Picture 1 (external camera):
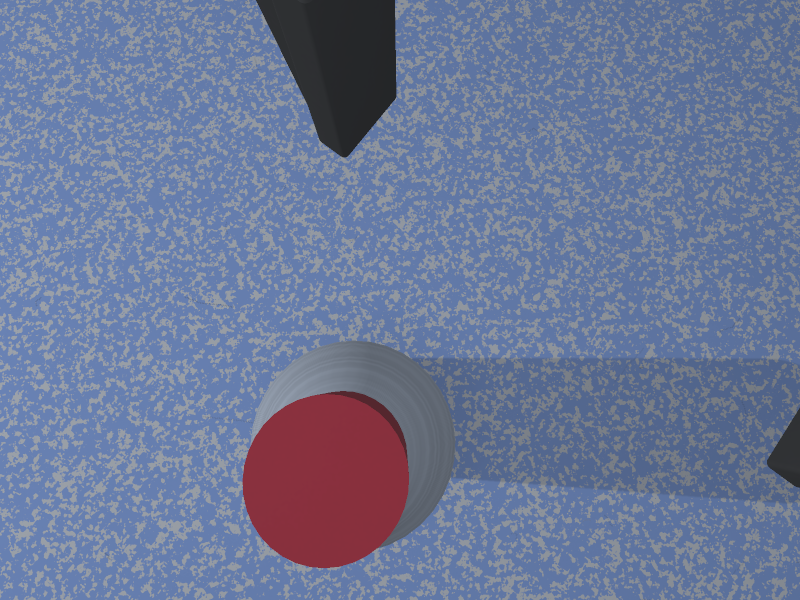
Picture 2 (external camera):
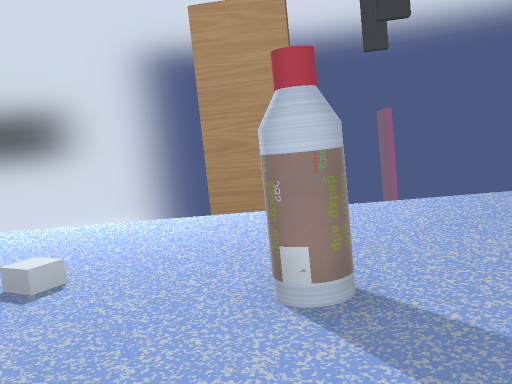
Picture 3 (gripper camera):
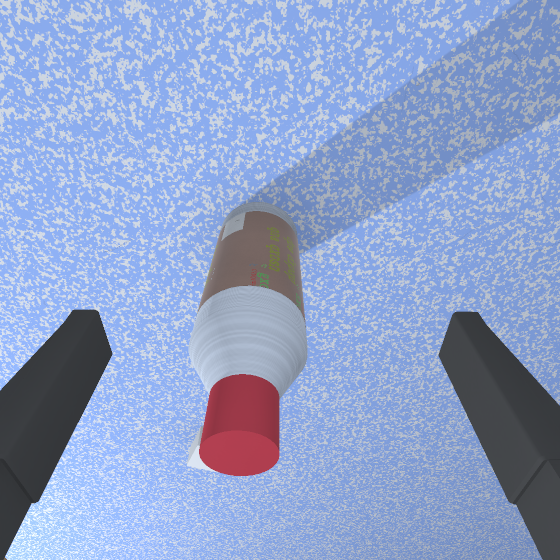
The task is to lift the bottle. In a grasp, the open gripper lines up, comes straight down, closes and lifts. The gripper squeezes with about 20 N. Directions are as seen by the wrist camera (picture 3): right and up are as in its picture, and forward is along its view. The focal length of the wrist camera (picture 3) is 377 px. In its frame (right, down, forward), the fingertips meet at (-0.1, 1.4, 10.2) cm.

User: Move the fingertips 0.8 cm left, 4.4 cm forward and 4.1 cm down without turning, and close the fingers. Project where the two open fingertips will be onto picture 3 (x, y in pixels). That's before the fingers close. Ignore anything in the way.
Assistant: (137, 422) and (373, 423)

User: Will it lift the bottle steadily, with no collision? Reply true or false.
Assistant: true
